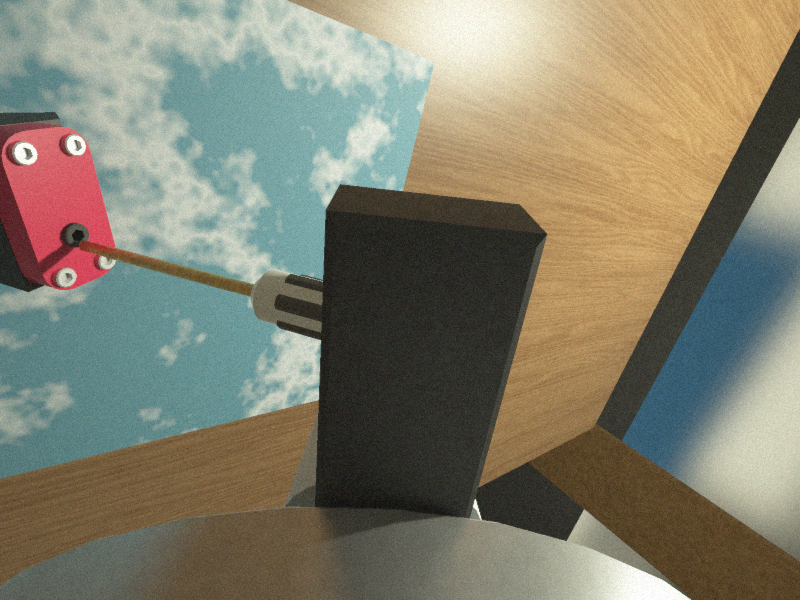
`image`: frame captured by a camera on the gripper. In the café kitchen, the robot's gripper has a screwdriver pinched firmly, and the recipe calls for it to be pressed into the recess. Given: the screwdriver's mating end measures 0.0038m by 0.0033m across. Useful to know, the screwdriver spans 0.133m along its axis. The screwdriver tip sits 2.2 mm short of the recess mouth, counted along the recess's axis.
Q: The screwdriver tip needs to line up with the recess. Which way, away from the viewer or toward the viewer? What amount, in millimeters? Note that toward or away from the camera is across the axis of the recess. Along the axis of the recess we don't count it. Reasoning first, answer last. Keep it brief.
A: Leading end at (83, 245), recess at (78, 235)
Gap along the axis ≈ 2.2 mm
Pushed straight in, it lands at (78, 244)
Its miss has a component of 2.6 px away from the viewer
Scale that way ≈ 2.99 px/mm
Offset = 2.6 / 2.99 = 0.9 mm
So: 0.9 mm toward
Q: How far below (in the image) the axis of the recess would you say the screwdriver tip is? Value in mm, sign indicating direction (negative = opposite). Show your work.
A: Leading end at (83, 245), recess at (78, 235)
Gap along the axis ≈ 2.2 mm
Pushed straight in, it lands at (78, 244)
Its miss has a component of 8.0 px toward the bottom of the picture
Scale that way ≈ 3.08 px/mm
Offset = 8.0 / 3.08 = 2.6 mm
So: 2.6
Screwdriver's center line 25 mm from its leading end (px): (144, 261)
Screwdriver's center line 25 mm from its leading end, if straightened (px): (144, 261)
